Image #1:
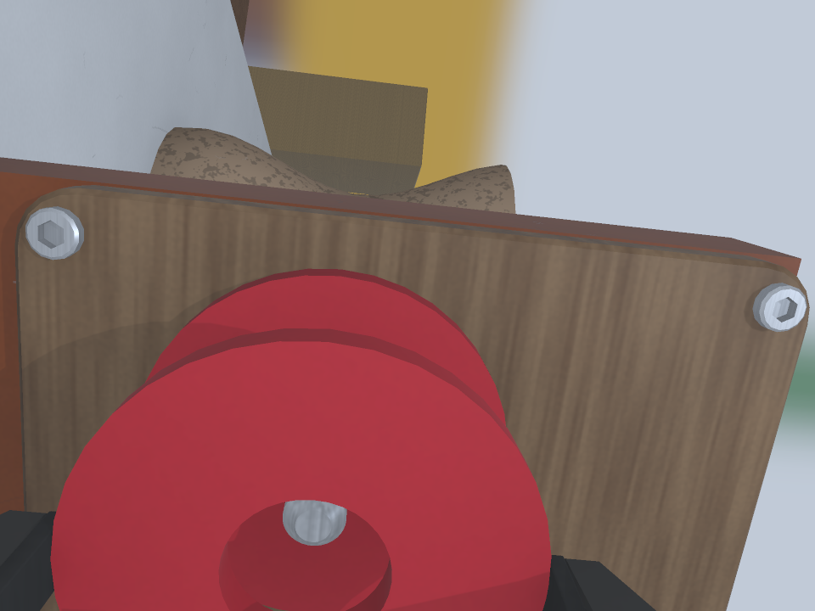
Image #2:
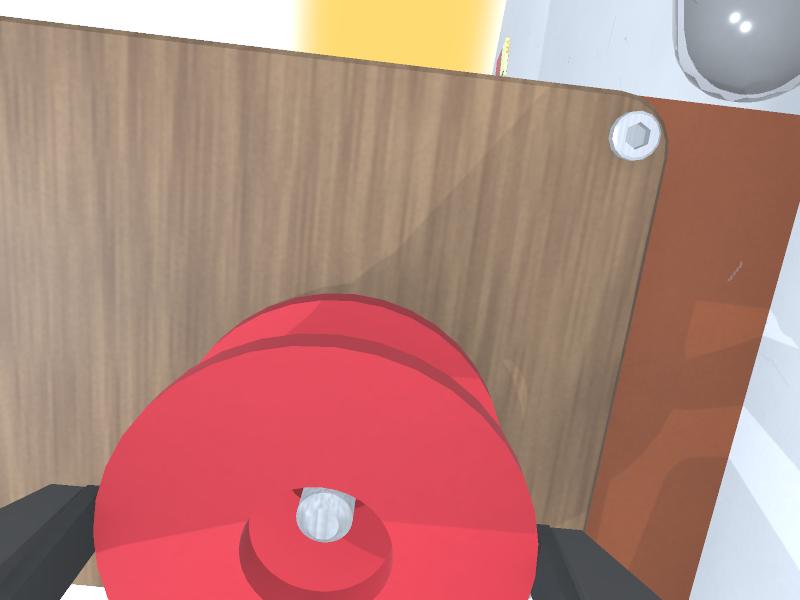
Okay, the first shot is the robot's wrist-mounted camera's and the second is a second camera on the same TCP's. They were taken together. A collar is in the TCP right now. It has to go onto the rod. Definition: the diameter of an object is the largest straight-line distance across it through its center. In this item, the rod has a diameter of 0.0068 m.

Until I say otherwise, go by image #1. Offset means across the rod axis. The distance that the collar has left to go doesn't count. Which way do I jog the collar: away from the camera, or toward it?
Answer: toward
